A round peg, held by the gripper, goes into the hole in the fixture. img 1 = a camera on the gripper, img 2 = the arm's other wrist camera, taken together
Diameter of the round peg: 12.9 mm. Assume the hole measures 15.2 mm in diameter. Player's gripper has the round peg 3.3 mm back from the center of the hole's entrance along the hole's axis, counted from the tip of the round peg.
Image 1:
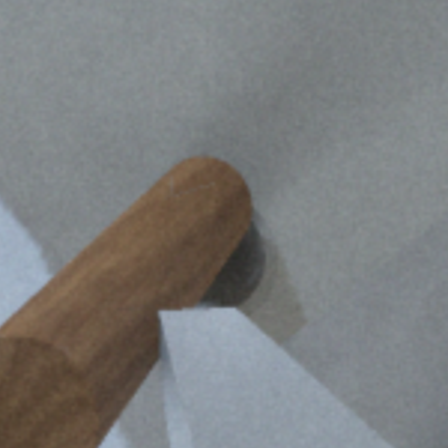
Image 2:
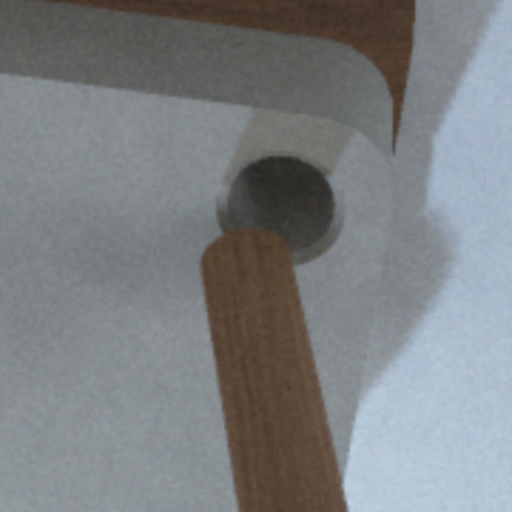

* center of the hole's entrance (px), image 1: (211,261)
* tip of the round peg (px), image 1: (204,205)
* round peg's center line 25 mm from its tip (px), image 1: (165,250)
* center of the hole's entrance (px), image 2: (280,210)
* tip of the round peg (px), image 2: (245,263)
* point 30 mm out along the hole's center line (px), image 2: (267,322)
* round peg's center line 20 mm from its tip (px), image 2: (264,362)
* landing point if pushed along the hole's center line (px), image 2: (247,252)
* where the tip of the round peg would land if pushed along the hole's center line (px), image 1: (201,199)
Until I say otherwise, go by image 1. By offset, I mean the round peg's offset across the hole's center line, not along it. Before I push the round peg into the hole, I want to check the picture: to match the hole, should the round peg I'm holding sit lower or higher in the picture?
lower
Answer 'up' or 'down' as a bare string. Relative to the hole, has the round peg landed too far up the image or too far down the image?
up
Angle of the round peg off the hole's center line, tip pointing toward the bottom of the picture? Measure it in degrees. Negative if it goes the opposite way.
0
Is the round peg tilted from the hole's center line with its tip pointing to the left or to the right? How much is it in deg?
16 deg right
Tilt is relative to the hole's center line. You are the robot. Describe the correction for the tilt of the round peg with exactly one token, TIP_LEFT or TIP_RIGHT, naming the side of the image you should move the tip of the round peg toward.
TIP_LEFT
